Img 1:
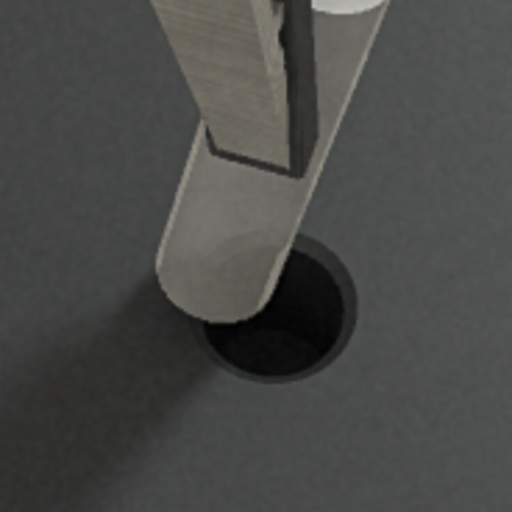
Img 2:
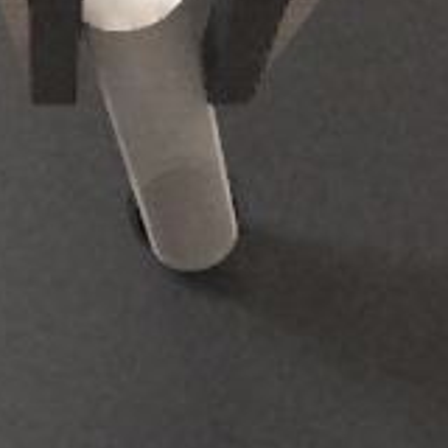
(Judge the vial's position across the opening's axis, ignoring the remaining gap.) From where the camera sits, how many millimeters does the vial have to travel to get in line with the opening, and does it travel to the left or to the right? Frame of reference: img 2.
1.8 mm, to the left
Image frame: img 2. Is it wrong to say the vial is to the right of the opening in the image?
No
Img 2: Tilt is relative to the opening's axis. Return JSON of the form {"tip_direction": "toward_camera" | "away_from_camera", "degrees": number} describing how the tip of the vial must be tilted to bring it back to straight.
{"tip_direction": "away_from_camera", "degrees": 6}
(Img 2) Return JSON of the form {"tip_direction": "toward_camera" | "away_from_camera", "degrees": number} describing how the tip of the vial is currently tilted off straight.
{"tip_direction": "toward_camera", "degrees": 6}
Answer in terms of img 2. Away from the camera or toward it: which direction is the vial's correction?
Away from the camera.
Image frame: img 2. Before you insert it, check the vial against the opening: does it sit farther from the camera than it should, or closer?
Closer
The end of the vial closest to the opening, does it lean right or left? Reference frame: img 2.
It leans right.
